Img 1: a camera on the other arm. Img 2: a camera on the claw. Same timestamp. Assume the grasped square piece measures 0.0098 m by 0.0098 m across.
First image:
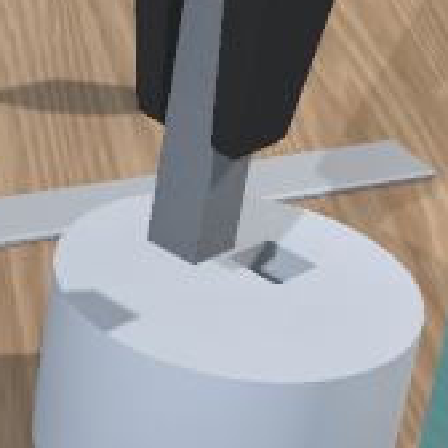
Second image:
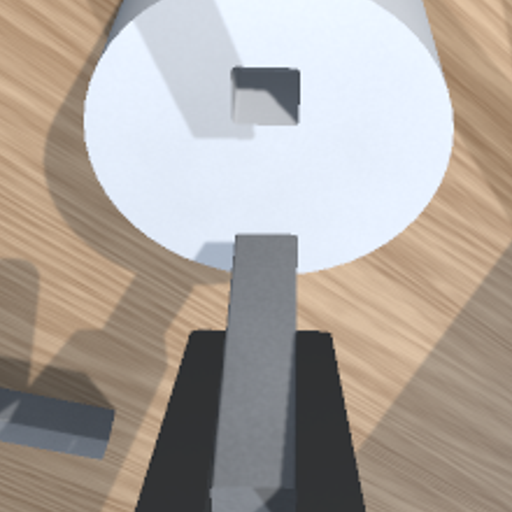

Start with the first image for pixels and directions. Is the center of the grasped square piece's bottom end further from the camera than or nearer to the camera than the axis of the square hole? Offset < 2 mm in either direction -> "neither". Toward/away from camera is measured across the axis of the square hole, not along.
nearer
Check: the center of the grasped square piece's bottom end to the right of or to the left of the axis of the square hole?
left
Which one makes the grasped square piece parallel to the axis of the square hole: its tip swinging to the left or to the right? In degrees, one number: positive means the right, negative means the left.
0.0
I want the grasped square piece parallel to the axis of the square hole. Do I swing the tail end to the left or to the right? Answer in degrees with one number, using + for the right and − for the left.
0.0
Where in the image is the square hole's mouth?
[272, 261]
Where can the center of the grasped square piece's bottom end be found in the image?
[190, 243]
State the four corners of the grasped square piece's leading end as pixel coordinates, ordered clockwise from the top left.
[145, 238], [187, 221], [236, 247], [194, 265]
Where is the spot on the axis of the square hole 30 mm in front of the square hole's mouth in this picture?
[304, 95]
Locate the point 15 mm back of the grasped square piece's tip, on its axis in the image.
[205, 155]
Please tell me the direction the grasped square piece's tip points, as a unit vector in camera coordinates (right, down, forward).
[-0.13, 0.87, 0.48]
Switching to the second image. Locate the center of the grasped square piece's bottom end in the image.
[266, 256]
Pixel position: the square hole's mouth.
[265, 97]
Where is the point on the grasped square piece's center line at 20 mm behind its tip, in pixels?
[261, 356]
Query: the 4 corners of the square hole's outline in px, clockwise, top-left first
[230, 66], [300, 68], [298, 126], [232, 124]
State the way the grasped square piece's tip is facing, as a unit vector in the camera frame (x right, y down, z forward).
[0.00, -0.58, 0.81]
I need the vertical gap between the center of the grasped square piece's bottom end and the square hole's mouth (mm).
11.2
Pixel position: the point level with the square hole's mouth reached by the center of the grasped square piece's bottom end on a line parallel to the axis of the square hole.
[268, 211]
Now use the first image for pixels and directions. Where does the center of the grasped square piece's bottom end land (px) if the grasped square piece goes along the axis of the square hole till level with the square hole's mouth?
[180, 306]
